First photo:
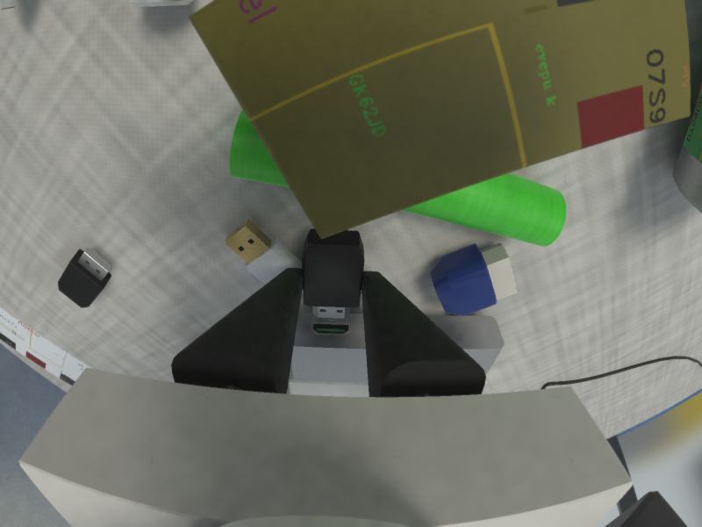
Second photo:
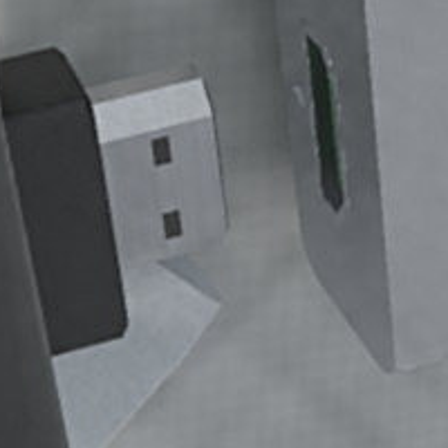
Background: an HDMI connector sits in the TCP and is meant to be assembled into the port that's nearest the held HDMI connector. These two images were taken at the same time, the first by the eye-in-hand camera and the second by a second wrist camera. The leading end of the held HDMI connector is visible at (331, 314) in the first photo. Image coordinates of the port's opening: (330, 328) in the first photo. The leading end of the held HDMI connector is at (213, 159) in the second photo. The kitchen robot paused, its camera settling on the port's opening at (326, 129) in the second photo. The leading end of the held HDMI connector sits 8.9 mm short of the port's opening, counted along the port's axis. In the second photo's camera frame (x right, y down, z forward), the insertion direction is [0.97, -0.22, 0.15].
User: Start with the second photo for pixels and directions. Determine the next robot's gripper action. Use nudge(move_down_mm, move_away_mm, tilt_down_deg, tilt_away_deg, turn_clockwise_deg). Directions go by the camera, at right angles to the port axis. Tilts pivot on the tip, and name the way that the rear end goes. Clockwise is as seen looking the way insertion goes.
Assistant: nudge(0.0, 0.0, 0, 0, 0)
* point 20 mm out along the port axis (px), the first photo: (332, 293)
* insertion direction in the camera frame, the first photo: [-0.06, 0.76, 0.65]
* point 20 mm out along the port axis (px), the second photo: (68, 195)
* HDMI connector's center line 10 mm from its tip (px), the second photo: (82, 192)
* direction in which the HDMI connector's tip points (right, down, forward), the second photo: [0.96, -0.22, 0.15]
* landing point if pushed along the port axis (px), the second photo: (326, 130)
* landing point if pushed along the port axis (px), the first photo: (330, 328)
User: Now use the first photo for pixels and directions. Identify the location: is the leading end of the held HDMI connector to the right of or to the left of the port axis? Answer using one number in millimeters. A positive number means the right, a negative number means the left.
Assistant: 0.0
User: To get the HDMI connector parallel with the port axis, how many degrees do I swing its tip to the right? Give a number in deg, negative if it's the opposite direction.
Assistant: 0
